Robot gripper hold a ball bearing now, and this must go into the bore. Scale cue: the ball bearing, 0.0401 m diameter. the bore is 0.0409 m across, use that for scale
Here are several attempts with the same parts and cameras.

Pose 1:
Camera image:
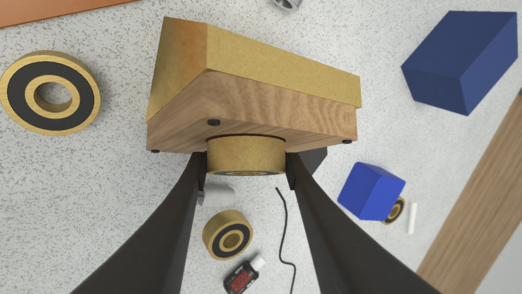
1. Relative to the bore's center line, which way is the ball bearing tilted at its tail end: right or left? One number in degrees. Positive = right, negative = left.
0
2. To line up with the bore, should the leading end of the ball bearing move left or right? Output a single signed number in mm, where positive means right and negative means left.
0
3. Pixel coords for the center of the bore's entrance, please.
(245, 141)
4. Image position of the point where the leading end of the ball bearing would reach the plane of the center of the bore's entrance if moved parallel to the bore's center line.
(246, 141)
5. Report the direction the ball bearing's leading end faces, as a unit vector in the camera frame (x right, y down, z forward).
[-0.01, -0.99, 0.16]

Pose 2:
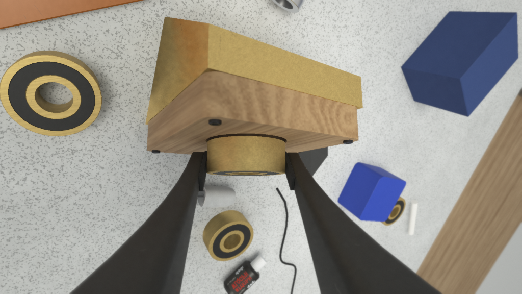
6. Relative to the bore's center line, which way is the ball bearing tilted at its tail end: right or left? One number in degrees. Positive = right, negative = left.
0
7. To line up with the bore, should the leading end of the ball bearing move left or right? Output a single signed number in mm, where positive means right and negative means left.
0
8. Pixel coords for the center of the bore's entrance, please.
(246, 141)
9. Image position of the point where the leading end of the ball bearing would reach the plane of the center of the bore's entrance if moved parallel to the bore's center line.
(246, 141)
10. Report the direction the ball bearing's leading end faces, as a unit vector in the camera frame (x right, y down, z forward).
[0.00, -0.99, 0.16]

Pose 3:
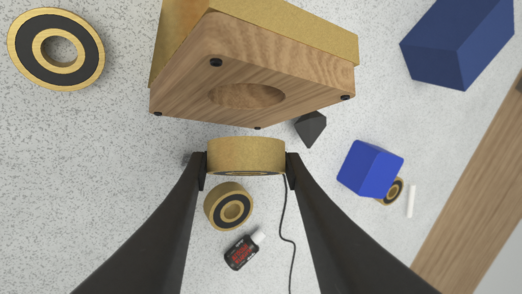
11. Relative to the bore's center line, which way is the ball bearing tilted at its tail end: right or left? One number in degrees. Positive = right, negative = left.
0
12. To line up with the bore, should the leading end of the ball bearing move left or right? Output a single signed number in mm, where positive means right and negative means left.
0
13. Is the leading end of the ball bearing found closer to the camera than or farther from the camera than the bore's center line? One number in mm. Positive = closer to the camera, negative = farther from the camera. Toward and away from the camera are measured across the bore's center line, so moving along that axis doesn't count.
0
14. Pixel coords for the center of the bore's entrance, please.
(246, 98)
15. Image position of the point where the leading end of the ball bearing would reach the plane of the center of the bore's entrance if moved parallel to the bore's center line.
(246, 98)
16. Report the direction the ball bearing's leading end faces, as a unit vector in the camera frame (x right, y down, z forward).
[-0.01, -0.99, 0.16]

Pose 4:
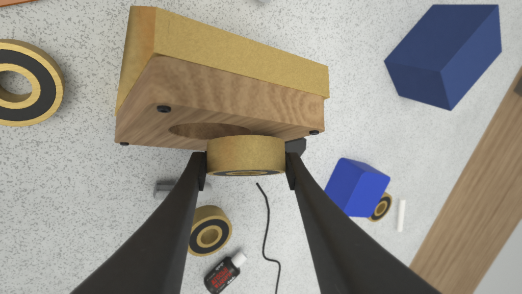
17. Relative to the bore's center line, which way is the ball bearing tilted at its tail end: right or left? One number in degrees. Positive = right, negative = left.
1
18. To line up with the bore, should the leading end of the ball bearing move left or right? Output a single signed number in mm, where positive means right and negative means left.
-18
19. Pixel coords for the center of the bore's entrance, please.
(211, 132)
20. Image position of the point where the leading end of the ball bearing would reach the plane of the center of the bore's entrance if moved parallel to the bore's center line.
(246, 134)
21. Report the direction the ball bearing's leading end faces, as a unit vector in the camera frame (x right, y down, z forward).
[-0.03, -0.98, 0.17]

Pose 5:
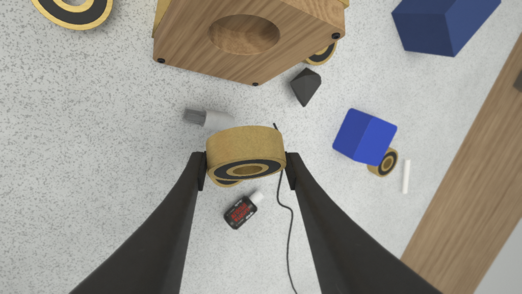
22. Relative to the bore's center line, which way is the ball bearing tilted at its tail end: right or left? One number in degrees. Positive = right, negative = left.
6
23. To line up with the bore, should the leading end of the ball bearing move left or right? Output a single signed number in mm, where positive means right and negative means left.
0
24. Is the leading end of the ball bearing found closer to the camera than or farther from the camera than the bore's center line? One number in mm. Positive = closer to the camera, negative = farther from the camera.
3
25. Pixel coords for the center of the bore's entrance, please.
(244, 37)
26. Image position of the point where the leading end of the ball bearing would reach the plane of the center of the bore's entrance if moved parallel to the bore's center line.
(244, 33)
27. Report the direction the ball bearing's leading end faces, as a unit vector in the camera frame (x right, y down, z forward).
[-0.13, -0.93, 0.34]

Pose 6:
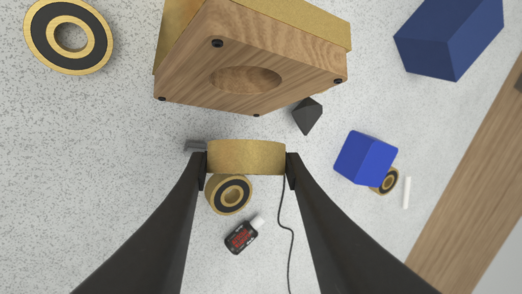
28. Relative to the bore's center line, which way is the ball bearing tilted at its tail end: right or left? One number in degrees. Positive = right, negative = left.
-2
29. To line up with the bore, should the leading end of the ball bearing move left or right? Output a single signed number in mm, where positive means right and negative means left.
-1
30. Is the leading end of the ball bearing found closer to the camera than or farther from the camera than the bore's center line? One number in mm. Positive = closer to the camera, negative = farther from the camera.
9
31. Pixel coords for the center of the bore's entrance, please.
(245, 81)
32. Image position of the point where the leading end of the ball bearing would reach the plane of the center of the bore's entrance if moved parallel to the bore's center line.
(247, 75)
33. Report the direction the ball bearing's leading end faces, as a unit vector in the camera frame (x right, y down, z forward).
[0.03, -0.99, 0.11]

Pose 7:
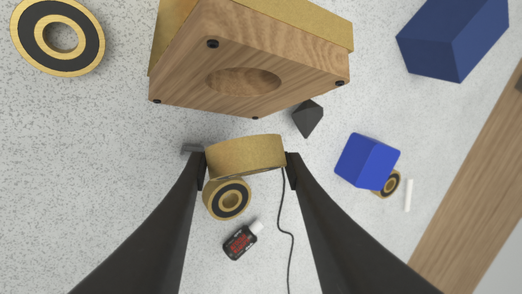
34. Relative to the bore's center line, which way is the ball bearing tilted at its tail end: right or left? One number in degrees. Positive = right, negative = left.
11
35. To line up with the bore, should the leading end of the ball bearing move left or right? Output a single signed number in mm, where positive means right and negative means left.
0
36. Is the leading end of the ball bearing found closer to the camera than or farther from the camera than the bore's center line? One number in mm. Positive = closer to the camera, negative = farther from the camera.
2
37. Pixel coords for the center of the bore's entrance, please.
(243, 83)
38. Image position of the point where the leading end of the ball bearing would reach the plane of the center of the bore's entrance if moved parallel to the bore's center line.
(243, 82)
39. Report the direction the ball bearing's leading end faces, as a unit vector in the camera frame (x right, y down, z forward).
[-0.20, -0.97, 0.13]

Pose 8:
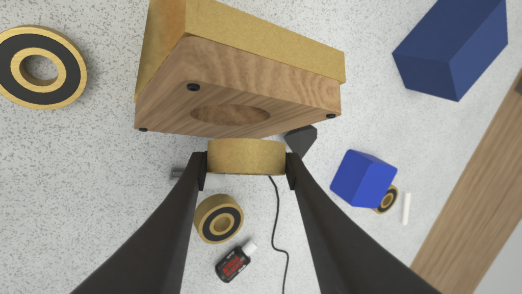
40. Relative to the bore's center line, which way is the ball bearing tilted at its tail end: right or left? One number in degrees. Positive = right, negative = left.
-2
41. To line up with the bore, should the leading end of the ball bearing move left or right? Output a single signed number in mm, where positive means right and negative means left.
-9
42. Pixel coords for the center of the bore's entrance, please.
(230, 116)
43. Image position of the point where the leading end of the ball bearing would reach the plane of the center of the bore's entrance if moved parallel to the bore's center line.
(247, 116)
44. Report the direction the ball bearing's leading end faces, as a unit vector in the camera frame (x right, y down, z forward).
[0.03, -0.99, 0.12]
